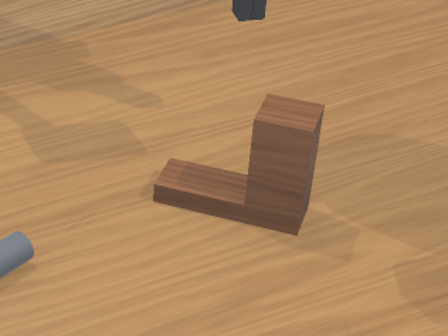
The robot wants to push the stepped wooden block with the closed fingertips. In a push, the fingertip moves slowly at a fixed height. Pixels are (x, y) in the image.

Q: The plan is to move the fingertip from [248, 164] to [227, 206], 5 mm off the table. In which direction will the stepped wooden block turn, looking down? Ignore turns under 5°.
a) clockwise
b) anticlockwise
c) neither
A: b
